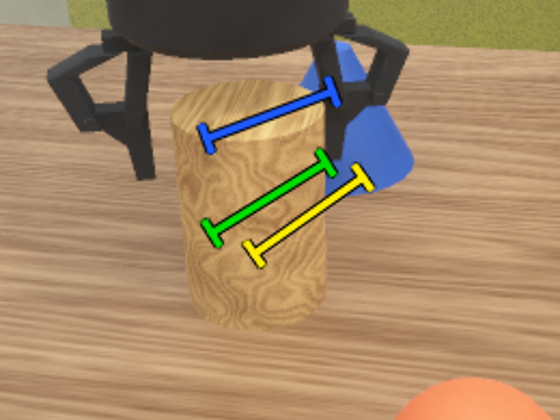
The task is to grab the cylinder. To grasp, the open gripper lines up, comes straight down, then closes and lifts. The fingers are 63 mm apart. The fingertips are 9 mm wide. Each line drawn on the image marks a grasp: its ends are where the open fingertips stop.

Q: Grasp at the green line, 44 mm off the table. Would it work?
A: Yes
